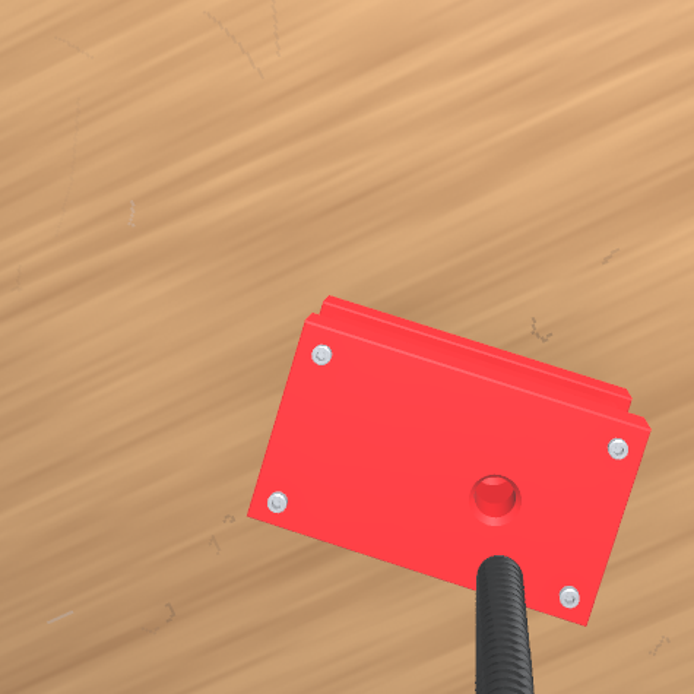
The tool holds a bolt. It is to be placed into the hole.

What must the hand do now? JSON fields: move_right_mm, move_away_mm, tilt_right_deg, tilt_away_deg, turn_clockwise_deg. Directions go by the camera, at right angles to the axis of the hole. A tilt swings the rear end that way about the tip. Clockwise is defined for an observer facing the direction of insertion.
{"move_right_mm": 0.0, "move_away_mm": -0.2, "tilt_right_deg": 0, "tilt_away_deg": 0, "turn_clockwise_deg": 0}
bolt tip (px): (499, 576)
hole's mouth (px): (495, 500)
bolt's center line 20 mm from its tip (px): (504, 674)
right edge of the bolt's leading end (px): (522, 575)
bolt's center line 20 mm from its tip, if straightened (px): (504, 674)
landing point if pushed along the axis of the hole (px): (495, 501)
